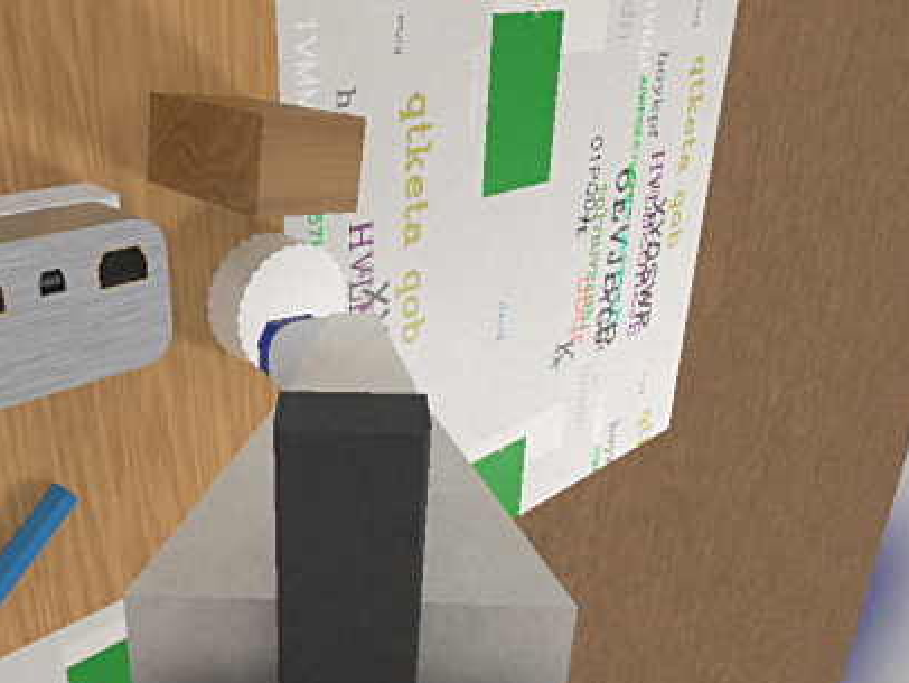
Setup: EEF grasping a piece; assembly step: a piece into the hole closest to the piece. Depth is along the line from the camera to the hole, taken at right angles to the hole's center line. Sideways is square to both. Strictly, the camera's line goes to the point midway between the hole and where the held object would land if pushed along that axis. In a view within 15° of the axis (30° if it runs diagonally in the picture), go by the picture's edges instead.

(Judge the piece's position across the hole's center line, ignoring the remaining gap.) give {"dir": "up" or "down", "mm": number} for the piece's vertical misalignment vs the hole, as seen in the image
{"dir": "up", "mm": 2}

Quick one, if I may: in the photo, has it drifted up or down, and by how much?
Up, 2 mm

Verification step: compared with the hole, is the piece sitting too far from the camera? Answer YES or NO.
NO
